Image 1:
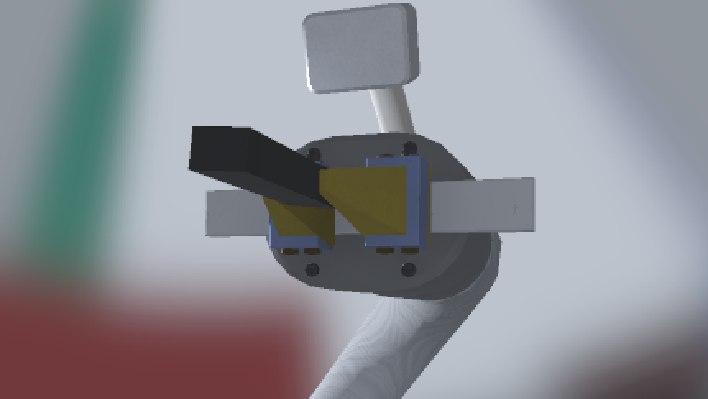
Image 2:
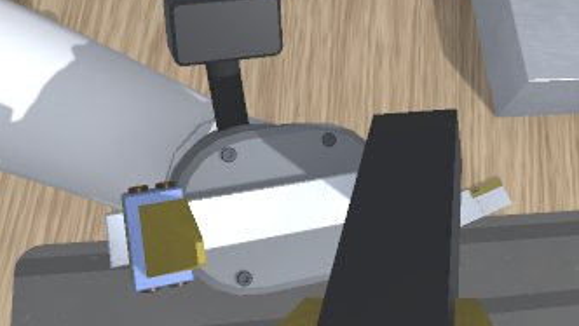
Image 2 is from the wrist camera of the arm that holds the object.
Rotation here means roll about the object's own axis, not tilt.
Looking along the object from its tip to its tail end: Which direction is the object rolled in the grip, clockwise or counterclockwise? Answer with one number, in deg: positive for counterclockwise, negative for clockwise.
-4.7
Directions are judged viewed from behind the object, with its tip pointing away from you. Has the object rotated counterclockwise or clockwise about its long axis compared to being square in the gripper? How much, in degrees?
Counterclockwise, 4.7°
